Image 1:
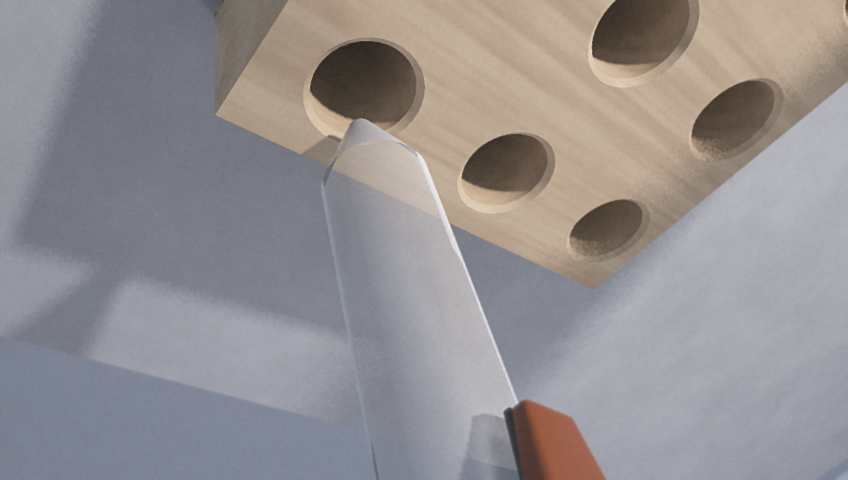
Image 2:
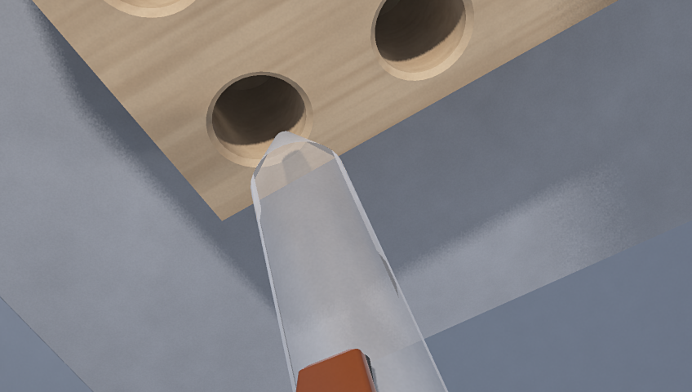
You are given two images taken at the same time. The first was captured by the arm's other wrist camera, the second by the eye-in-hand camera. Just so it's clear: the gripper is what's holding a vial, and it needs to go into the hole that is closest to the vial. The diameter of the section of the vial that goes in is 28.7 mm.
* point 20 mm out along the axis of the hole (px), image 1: (378, 135)
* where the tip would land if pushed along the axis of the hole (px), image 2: (283, 135)
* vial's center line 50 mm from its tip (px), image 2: (316, 234)
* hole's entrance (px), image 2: (260, 121)
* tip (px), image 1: (360, 129)

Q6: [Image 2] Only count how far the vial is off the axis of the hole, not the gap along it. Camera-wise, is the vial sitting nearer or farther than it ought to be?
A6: farther
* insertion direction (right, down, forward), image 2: [-0.25, -0.57, 0.78]
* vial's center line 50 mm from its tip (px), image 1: (394, 250)
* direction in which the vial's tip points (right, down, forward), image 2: [-0.25, -0.57, 0.78]

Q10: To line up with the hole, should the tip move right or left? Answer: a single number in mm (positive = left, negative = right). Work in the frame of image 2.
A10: 6
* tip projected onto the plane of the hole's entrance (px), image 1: (358, 122)
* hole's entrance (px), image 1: (365, 95)
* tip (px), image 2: (284, 140)
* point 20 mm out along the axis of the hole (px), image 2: (269, 153)
